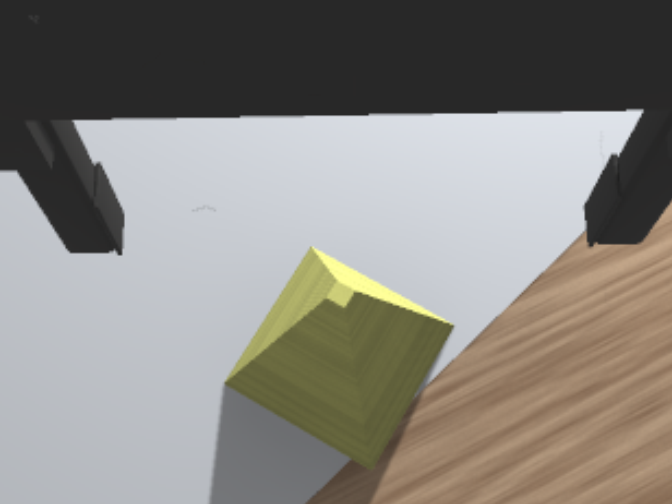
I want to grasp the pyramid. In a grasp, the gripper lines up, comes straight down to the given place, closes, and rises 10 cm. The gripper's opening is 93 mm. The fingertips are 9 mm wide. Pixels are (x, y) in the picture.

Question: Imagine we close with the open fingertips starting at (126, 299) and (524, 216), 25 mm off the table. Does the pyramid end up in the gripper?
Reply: No
